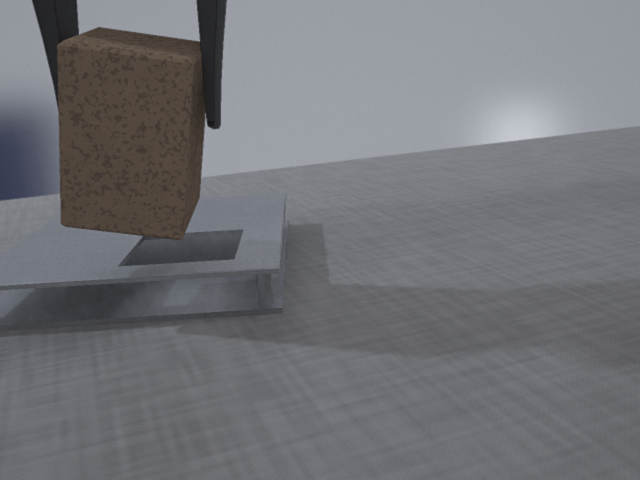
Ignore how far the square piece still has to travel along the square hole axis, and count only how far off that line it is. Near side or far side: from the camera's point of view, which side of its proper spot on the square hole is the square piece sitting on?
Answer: Near side
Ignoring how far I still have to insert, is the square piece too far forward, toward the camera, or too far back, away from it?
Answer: It's too far forward.
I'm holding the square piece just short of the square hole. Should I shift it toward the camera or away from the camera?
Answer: I should shift it away from the camera.
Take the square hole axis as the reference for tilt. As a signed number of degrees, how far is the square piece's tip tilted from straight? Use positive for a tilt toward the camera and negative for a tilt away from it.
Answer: -10°
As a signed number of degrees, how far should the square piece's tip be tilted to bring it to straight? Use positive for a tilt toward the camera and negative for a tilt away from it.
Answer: +10°
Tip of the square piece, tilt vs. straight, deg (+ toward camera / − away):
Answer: -10°
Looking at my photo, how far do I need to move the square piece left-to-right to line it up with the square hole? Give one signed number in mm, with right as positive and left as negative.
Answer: +14.8 mm
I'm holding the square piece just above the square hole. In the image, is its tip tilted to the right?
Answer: No
